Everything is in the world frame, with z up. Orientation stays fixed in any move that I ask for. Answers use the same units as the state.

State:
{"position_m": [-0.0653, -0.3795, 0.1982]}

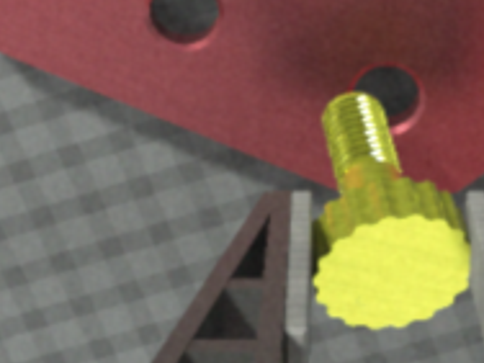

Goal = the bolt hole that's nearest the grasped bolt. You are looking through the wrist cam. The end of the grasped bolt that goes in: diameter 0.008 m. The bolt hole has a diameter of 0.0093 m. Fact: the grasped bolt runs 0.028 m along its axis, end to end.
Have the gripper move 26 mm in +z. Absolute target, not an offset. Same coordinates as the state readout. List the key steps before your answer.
Now at [-0.0653, -0.3795, 0.1982]
Move by [0.0000, 0.0000, 0.0260]
x: -0.0653 + 0.0000 = -0.0653
y: -0.3795 + 0.0000 = -0.3795
z: 0.1982 + 0.0260 = 0.2242
=> [-0.0653, -0.3795, 0.2242]
